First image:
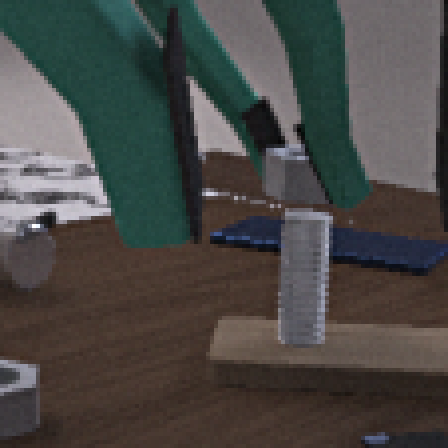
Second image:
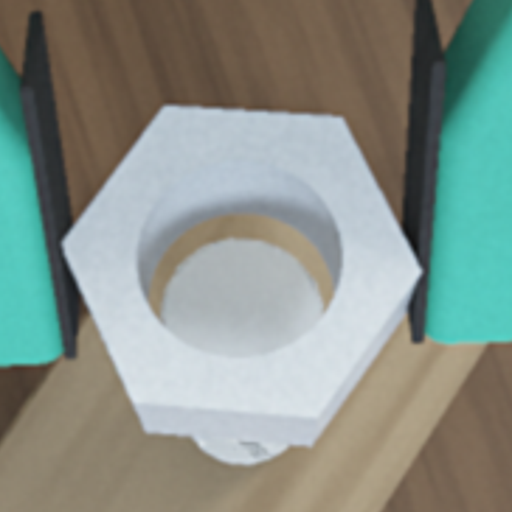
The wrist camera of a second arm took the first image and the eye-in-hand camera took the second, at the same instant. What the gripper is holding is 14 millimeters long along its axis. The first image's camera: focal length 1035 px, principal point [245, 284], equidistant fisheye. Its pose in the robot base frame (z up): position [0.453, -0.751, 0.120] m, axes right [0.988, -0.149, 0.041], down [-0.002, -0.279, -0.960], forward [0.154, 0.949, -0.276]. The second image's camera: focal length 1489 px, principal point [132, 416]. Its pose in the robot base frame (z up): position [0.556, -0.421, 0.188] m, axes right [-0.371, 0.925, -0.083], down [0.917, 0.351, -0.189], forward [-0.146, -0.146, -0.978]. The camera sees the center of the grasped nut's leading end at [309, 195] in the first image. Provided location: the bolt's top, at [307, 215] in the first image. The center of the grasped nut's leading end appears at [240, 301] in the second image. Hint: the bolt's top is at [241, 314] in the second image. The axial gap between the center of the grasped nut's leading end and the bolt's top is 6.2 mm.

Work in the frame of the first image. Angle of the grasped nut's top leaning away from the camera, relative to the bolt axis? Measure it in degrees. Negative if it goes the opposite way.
0.0
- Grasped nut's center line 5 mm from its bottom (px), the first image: [310, 180]
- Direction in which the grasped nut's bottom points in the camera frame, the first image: [-0.04, 0.96, 0.28]
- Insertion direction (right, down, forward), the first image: [-0.04, 0.96, 0.28]
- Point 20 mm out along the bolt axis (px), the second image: [238, 252]
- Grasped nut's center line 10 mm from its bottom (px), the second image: [239, 270]
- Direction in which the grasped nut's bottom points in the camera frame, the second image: [0.08, 0.19, 0.98]
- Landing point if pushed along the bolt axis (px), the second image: [241, 318]
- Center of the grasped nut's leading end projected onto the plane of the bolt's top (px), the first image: [308, 215]
